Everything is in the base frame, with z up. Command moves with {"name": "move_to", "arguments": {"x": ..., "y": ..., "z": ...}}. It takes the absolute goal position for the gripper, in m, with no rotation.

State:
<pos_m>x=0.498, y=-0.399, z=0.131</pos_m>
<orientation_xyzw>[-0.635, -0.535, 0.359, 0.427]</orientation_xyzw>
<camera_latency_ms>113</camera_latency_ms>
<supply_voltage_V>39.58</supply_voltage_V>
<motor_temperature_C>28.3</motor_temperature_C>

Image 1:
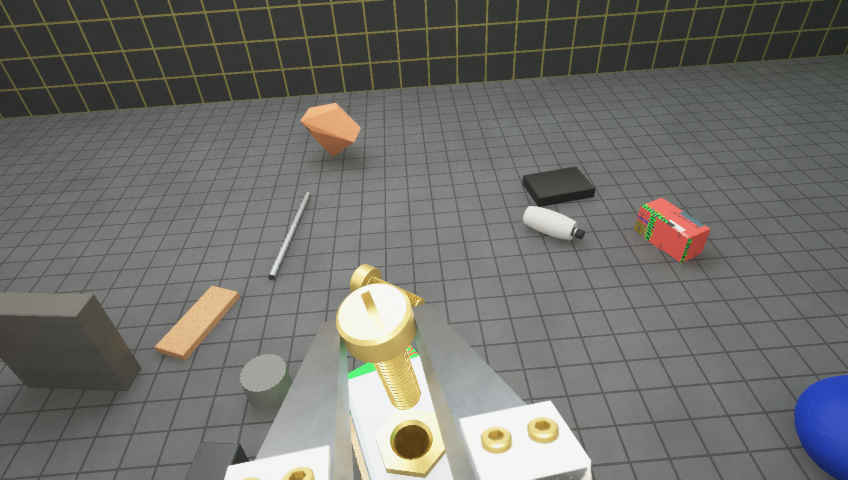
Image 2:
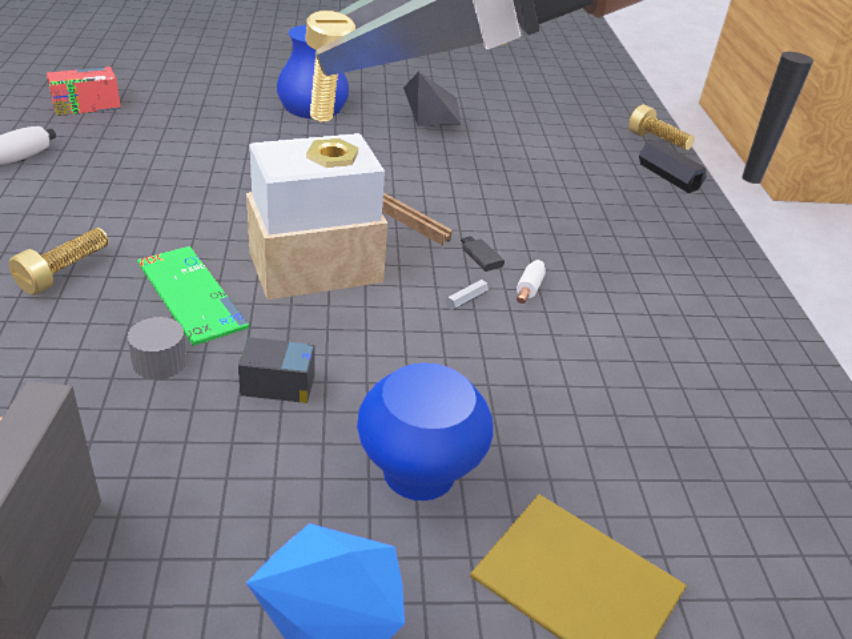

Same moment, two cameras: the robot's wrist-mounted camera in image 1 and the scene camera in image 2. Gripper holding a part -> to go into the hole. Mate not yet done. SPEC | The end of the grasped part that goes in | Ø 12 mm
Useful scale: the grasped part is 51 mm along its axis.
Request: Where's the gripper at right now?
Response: x=0.498, y=-0.399, z=0.131

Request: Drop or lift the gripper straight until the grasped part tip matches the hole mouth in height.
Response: {"name": "move_to", "arguments": {"x": 0.498, "y": -0.399, "z": 0.112}}

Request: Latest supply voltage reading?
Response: 39.58 V
